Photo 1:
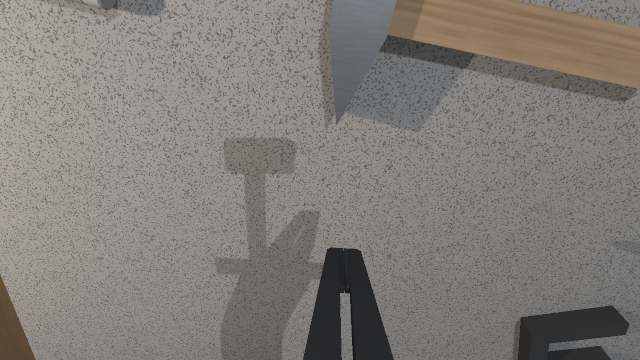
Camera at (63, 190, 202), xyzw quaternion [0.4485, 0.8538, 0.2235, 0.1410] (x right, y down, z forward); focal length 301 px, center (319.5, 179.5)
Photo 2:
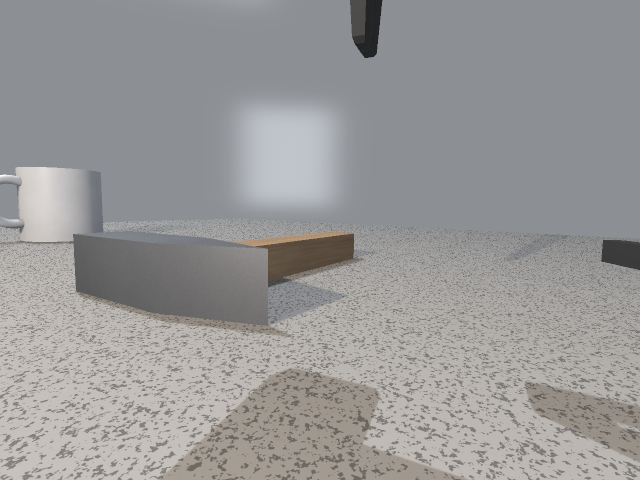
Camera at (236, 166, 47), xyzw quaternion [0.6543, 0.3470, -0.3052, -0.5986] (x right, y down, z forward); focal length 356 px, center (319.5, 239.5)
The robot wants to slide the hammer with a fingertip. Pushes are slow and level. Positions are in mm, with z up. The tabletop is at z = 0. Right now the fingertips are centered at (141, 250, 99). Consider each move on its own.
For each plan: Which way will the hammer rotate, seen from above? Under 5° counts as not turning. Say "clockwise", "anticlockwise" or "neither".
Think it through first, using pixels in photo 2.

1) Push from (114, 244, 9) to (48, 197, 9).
Center of mass: (172, 266)
Path: (304, 297) to (150, 280)
Looking along the push, its line passes 10 mm left of the center of mass.
Pushing on the left turns it clockwise.
Answer: clockwise

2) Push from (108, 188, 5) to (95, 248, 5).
Center of mass: (172, 266)
Path: (154, 327) to (288, 295)
Looking along the push, its line passes 56 mm right of the center of mass.
Pushing on the right turns it counterclockwise.
Answer: anticlockwise

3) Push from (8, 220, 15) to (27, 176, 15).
Center of mass: (172, 266)
Path: (179, 255) to (96, 266)
Looking along the push, its line passes 30 mm right of the center of mass.
Pushing on the right turns it counterclockwise.
Answer: anticlockwise
